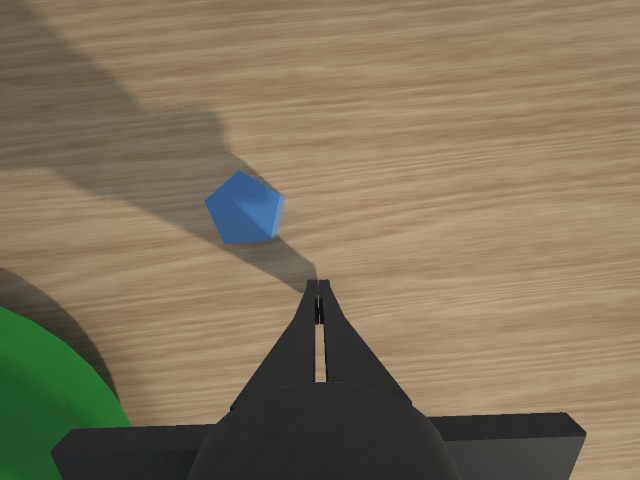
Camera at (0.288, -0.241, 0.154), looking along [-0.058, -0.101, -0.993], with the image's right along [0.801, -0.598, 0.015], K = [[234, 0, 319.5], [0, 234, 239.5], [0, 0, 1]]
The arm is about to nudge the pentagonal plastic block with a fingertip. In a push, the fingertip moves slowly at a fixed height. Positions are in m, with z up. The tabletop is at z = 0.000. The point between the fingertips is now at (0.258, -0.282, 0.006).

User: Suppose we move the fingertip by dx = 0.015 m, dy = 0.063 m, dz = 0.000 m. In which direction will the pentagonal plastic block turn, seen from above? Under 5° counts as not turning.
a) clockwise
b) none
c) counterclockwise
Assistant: c
